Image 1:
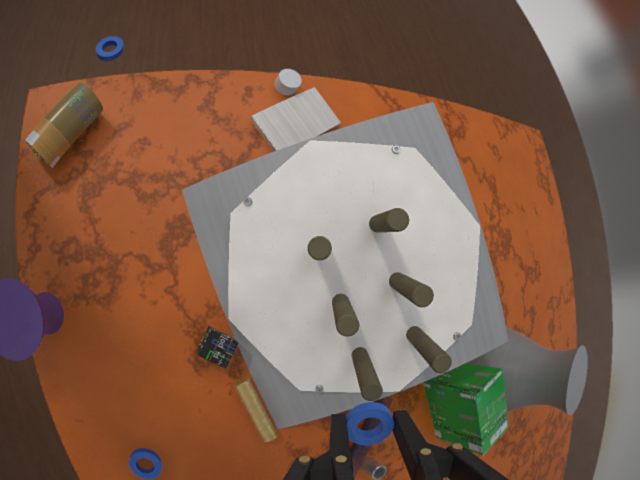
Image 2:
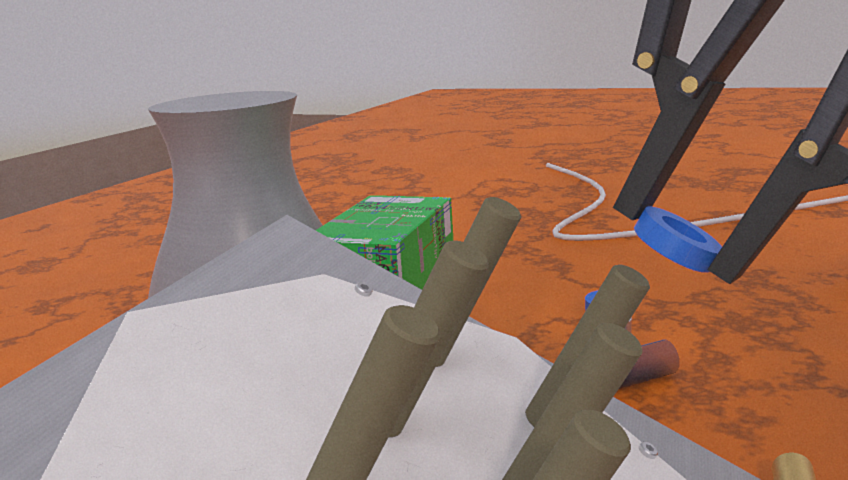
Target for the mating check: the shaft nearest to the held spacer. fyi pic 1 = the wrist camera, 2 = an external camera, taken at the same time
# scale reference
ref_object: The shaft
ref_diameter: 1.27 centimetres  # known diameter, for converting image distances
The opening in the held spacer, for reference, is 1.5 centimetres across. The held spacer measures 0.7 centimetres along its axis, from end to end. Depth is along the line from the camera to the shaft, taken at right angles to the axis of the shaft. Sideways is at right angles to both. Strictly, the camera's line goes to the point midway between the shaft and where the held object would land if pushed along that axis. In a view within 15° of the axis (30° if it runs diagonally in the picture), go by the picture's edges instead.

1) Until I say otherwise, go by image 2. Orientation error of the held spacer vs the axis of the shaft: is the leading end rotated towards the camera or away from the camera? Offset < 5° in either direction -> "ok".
ok
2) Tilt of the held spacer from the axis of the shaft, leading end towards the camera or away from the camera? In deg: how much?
towards, 3°
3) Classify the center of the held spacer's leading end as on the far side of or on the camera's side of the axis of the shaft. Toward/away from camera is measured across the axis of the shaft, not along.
far side
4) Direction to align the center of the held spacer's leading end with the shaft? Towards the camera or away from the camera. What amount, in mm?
towards, 12.4 mm
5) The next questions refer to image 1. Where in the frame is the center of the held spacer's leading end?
(368, 420)
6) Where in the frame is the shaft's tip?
(372, 392)
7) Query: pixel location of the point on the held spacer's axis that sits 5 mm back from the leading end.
(369, 425)
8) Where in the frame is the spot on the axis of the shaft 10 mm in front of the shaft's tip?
(374, 401)
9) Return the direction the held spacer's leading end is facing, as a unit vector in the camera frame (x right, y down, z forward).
[-0.01, -0.06, 1.00]
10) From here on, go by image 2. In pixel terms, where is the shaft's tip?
(632, 275)
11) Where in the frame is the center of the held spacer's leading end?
(671, 248)
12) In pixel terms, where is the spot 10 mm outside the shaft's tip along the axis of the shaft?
(649, 248)
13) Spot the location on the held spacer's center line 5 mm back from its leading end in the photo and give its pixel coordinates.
(680, 235)
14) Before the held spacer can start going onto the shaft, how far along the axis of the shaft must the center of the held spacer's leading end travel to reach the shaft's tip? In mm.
9.6 mm
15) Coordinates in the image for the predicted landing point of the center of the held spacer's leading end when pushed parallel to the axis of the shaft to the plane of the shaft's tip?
(656, 273)
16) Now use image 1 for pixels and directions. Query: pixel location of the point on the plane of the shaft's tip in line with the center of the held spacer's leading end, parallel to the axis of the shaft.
(365, 411)
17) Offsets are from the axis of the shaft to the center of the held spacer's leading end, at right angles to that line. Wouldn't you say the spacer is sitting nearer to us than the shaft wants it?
No
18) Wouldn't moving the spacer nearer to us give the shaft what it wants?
Yes
